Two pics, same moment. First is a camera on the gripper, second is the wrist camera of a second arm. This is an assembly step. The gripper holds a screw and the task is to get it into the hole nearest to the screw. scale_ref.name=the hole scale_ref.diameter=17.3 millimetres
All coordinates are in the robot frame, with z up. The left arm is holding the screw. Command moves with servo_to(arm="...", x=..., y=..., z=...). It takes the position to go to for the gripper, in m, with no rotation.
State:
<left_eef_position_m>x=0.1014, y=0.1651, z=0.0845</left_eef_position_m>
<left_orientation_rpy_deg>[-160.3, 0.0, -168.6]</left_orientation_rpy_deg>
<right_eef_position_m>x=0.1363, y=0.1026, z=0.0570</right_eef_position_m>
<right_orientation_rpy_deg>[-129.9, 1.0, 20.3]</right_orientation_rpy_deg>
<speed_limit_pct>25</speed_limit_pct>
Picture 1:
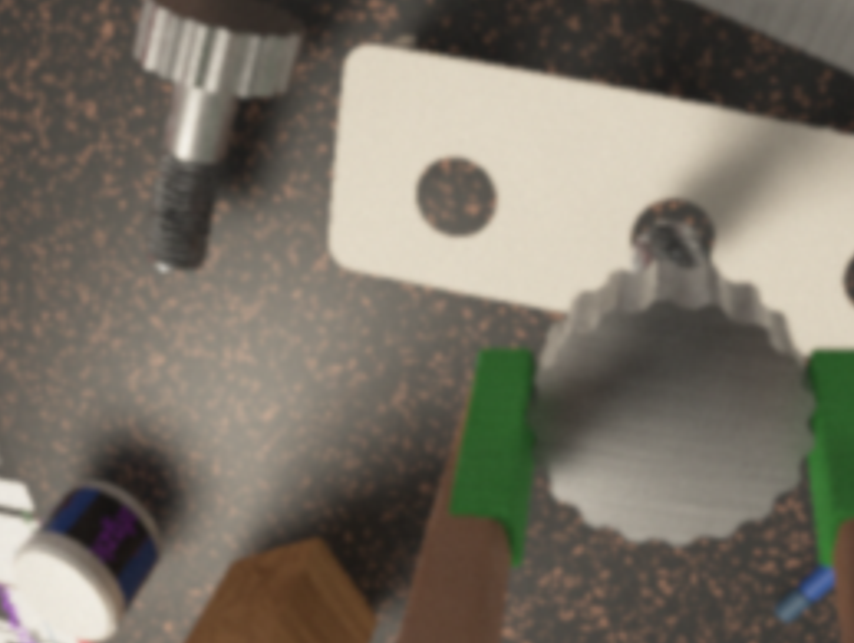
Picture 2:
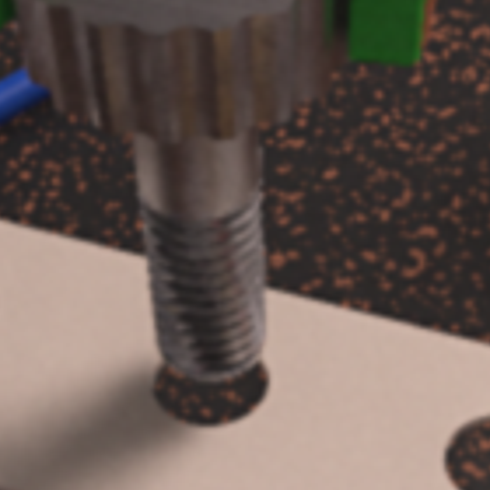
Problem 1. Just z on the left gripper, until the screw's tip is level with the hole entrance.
servo_to(arm="left", x=0.1014, y=0.1651, z=0.0776)
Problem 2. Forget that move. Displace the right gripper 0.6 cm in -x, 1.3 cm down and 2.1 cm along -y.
servo_to(arm="right", x=0.1303, y=0.0816, z=0.0440)
